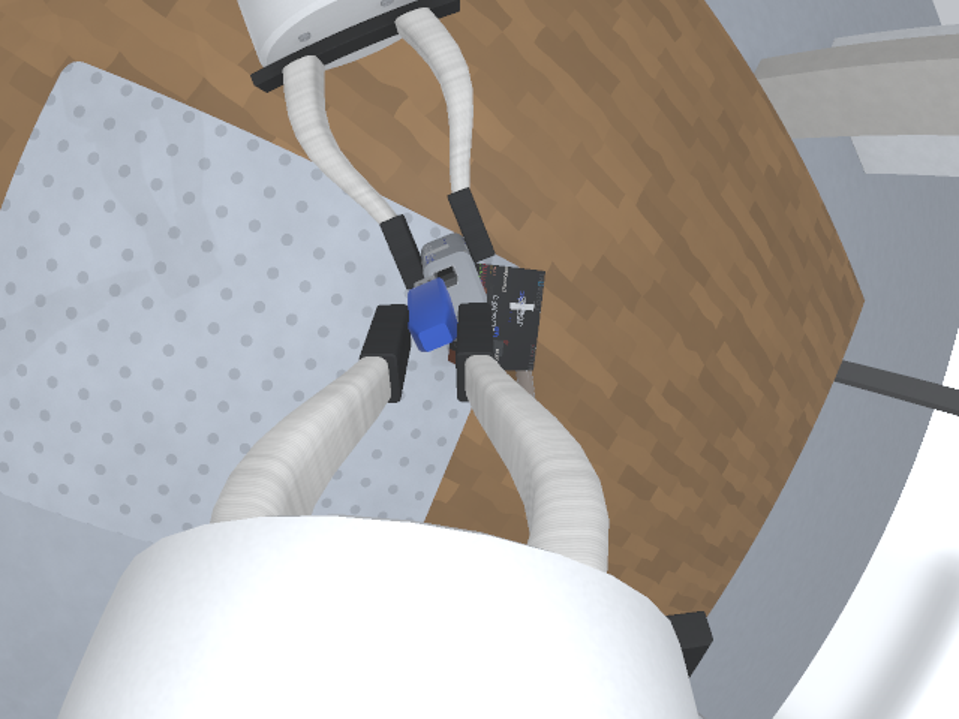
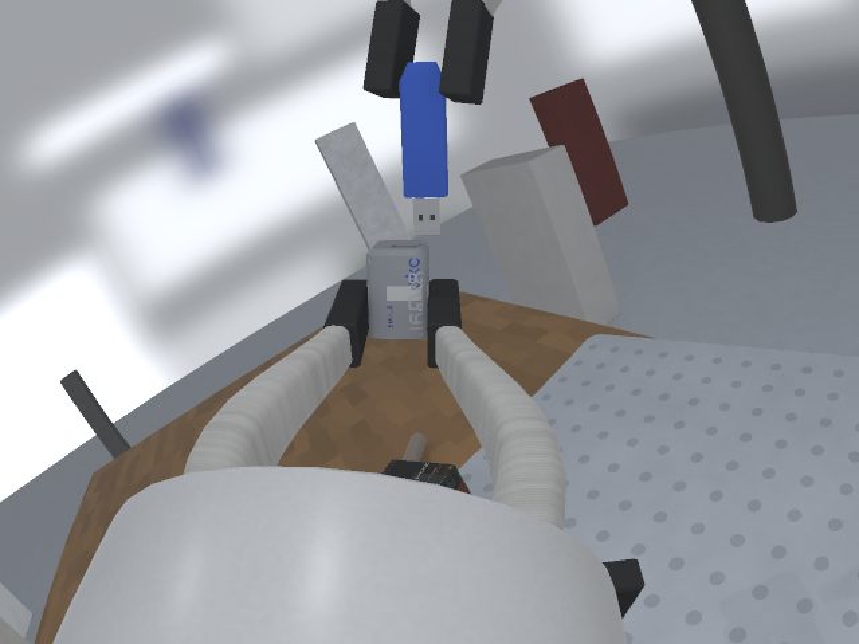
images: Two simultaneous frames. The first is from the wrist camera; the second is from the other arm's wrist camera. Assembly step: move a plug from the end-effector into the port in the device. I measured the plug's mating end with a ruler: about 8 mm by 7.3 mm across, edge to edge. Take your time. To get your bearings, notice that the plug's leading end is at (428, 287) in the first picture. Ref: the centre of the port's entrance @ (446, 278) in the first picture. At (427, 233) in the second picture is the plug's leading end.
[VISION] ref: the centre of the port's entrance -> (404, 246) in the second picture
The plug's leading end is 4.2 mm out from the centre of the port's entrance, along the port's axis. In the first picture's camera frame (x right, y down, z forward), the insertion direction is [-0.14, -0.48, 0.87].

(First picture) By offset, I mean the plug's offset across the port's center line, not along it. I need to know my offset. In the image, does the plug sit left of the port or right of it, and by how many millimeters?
Left of it, 7.5 mm

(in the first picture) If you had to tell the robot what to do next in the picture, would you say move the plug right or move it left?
I'd say move it right.

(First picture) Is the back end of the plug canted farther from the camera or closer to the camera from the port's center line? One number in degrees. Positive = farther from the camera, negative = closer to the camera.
-5.5
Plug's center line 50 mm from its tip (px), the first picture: (434, 333)
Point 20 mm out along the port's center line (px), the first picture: (451, 297)
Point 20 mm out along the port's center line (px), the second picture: (403, 183)
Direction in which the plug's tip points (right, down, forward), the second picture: [0.03, 0.93, 0.37]
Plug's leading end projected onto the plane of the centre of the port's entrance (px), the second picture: (427, 246)
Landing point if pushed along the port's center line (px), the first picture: (427, 283)

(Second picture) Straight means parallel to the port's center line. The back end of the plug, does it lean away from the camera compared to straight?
No

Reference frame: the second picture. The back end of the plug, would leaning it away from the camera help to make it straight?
Yes
